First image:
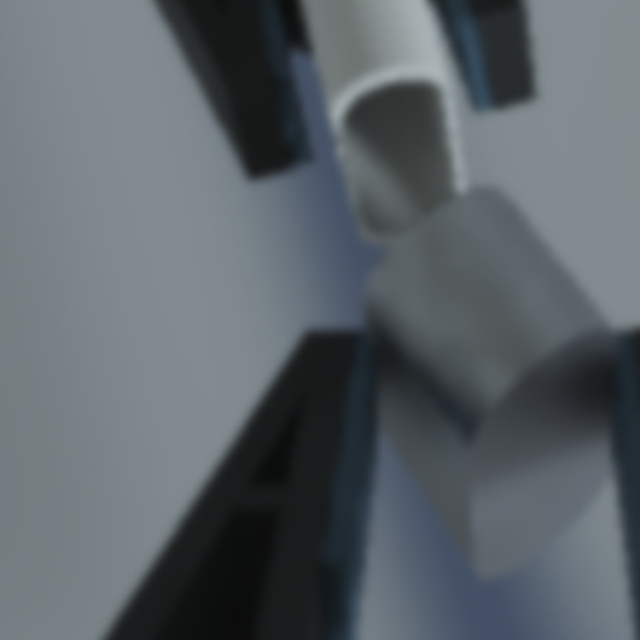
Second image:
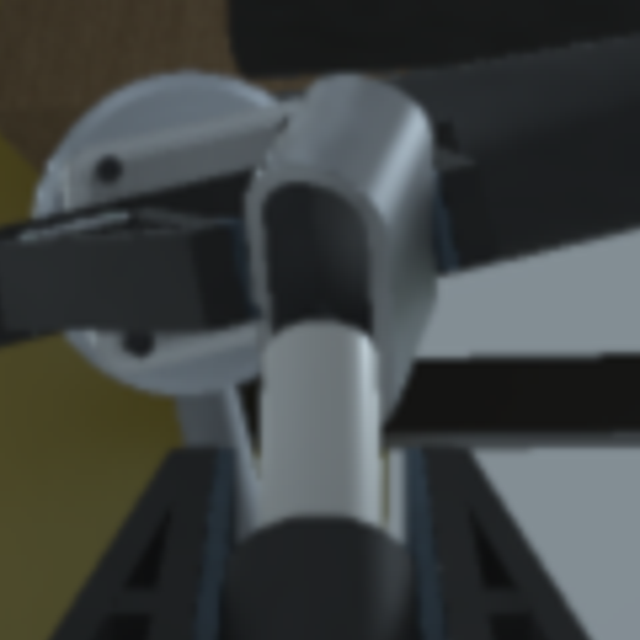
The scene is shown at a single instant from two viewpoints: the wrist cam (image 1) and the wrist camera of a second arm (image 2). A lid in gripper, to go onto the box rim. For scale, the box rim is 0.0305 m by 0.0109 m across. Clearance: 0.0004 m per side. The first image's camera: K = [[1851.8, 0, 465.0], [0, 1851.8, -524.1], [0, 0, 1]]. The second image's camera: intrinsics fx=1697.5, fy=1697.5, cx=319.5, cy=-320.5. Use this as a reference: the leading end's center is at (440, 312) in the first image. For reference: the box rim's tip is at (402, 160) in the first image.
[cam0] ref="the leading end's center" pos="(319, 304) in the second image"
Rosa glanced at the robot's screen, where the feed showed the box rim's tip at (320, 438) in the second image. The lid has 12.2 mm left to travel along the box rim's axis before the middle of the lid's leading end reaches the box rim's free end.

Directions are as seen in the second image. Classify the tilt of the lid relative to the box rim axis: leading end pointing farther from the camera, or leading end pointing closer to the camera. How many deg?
closer, 1°

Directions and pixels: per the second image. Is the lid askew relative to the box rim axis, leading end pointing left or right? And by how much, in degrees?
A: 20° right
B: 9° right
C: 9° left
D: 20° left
D

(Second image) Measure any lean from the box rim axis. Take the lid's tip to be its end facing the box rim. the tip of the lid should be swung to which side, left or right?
right

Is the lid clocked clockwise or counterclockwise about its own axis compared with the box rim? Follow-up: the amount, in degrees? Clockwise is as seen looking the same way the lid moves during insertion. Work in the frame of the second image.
clockwise, 3°

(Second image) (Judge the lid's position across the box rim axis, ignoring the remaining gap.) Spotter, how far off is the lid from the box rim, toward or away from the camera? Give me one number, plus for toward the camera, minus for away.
+6 mm

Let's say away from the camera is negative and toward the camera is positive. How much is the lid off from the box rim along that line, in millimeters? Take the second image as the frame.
+6 mm

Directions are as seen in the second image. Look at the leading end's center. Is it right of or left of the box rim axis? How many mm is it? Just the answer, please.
0 mm
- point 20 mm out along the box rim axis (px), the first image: (458, 367)
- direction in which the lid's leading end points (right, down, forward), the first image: [-0.58, -0.49, 0.65]
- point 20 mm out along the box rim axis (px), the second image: (320, 290)
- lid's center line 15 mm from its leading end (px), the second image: (365, 211)
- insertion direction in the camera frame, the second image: [0.00, 0.41, -0.91]
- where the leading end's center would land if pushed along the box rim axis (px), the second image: (319, 396)
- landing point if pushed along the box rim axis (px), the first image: (407, 190)

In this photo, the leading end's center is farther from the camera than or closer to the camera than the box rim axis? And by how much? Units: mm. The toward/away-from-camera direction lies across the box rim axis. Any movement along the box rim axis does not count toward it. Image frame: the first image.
farther, 6 mm
